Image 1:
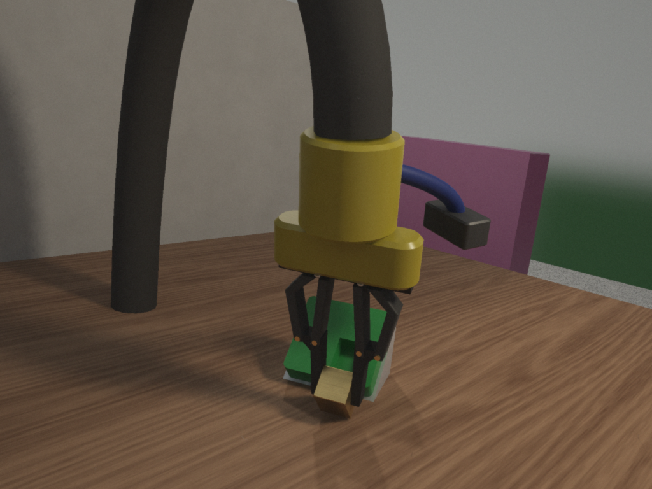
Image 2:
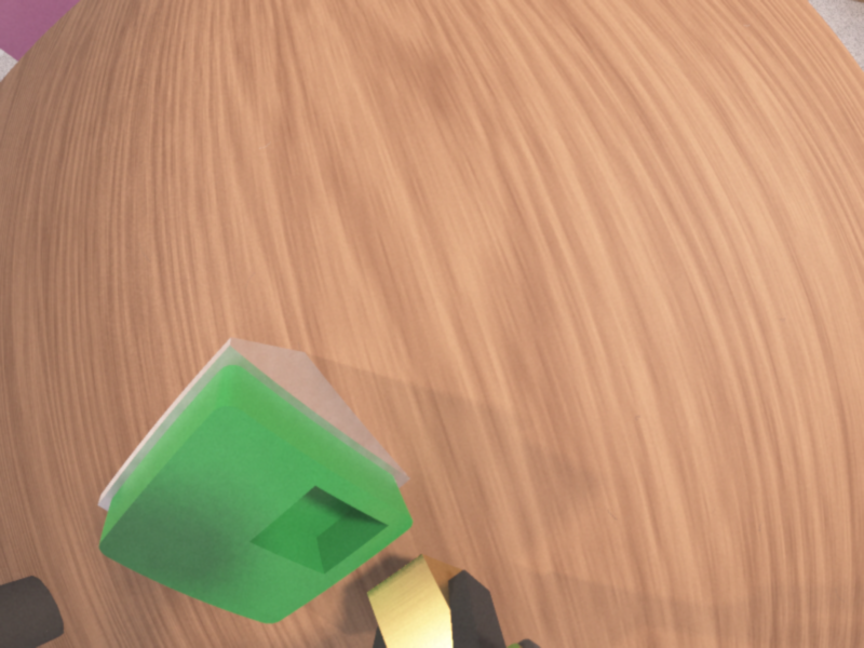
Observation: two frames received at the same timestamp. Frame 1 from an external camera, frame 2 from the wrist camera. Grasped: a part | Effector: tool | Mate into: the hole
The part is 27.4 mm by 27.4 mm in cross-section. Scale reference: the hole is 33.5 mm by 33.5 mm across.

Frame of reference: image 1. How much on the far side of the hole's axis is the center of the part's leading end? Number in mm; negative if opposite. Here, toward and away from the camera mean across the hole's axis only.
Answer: -39
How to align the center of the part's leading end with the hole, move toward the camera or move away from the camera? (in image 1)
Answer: away
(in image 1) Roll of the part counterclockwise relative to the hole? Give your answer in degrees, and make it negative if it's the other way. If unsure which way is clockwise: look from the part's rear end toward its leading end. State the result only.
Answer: 0
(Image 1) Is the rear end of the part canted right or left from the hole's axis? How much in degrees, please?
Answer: 1 degree left
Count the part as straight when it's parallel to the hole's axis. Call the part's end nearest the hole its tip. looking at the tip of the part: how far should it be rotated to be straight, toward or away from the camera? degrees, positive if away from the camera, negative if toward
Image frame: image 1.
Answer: -2°
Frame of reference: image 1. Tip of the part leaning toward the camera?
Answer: No
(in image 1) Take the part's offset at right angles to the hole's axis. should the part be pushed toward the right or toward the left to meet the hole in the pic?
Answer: toward the right
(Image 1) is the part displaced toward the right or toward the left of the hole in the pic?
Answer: toward the left
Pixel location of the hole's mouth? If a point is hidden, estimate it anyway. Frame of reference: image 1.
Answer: (351, 357)
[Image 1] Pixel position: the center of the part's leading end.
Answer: (340, 399)
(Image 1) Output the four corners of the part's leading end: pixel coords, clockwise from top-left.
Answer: (330, 381), (359, 389), (350, 418), (321, 410)
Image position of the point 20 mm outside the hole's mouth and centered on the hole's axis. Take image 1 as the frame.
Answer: (349, 347)
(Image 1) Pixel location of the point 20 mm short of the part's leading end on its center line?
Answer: (337, 391)
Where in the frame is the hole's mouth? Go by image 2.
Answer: (319, 535)
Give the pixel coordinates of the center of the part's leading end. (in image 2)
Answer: (415, 580)
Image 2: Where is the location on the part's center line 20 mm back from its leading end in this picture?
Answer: (435, 623)
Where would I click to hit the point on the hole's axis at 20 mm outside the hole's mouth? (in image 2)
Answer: (331, 584)
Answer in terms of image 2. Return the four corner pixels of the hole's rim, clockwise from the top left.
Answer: (249, 541), (315, 485), (388, 525), (324, 574)
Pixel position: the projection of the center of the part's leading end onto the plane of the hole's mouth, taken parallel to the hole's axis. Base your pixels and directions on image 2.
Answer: (409, 566)
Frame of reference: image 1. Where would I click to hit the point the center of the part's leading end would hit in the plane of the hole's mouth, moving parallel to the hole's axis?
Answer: (341, 402)
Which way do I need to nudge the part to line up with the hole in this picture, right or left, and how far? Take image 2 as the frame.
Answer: Left, 27 mm
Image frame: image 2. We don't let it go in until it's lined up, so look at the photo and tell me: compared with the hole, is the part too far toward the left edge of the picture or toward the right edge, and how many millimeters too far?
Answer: Toward the right edge, 27 mm
